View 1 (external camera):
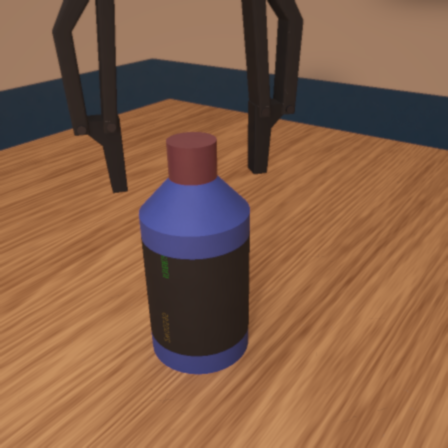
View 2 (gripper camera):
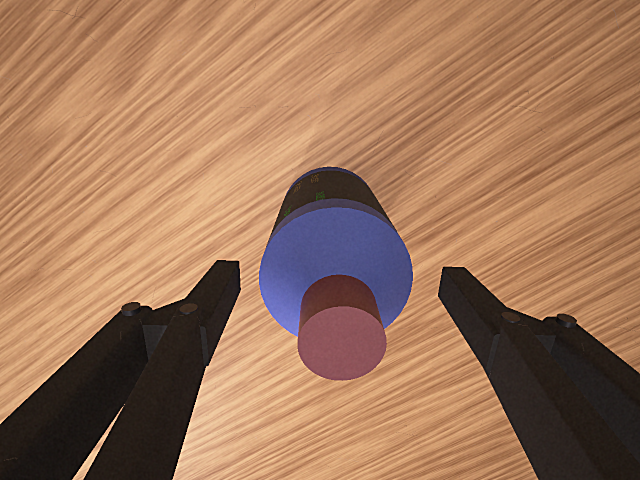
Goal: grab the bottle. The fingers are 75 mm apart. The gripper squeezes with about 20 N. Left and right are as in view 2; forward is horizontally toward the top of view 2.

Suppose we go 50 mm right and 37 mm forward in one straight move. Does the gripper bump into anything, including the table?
No.
